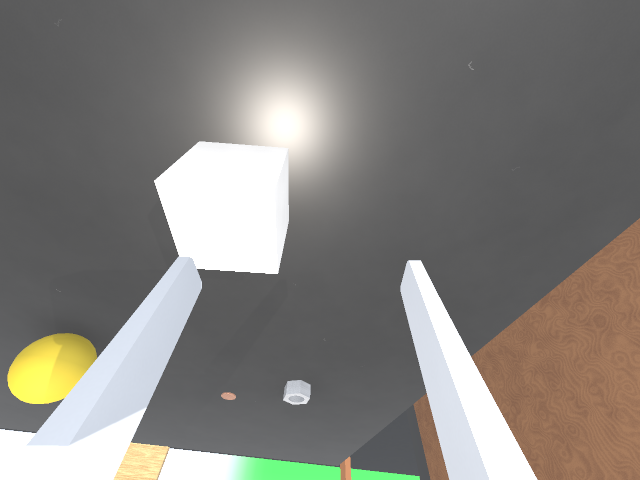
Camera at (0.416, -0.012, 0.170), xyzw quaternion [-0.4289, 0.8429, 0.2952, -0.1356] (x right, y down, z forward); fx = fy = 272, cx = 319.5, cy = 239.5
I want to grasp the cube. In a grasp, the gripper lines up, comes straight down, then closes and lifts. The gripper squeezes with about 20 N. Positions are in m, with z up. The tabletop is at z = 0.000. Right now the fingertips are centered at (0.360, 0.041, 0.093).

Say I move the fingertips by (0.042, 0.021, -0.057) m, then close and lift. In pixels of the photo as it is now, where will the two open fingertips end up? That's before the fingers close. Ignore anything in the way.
(146, 163) and (304, 164)

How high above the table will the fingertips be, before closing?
0.036 m

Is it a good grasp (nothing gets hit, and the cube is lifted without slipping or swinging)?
Yes
